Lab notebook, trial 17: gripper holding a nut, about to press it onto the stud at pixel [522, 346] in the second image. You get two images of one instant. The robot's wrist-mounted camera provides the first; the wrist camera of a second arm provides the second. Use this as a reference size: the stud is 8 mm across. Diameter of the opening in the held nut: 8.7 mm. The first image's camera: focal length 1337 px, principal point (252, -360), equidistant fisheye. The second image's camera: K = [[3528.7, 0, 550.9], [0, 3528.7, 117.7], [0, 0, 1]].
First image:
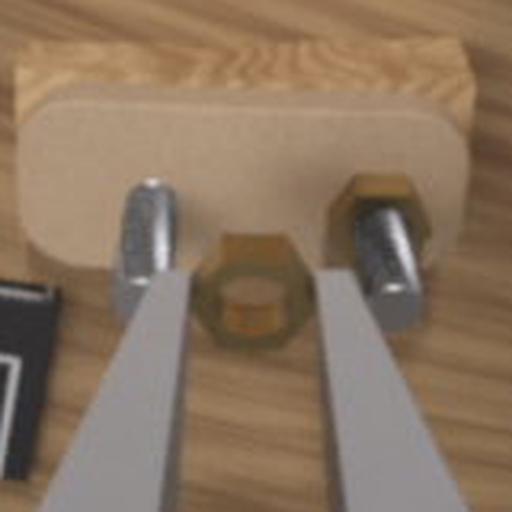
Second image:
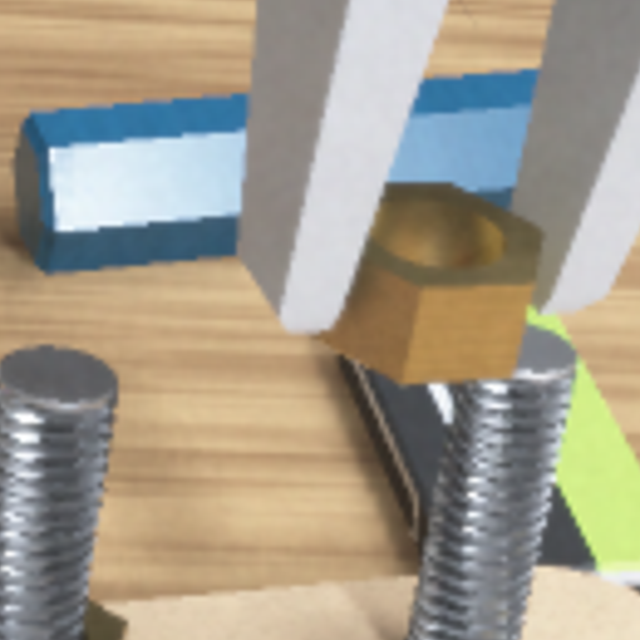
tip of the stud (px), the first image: (139, 304)
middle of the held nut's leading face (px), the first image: (252, 276)
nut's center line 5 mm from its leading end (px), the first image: (252, 299)
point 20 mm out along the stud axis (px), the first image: (127, 400)
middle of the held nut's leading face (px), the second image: (415, 330)
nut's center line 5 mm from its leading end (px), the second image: (430, 259)
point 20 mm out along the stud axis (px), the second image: (578, 73)
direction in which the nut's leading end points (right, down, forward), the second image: [-0.20, 0.89, 0.42]
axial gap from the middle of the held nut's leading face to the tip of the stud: 7.9 mm
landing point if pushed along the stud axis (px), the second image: (394, 441)
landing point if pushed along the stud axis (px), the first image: (252, 241)
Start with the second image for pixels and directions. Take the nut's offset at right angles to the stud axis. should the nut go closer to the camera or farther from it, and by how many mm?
farther from the camera, 16.2 mm
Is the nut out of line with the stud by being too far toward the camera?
Yes
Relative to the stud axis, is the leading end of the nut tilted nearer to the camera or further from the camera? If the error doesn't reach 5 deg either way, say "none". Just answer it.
none
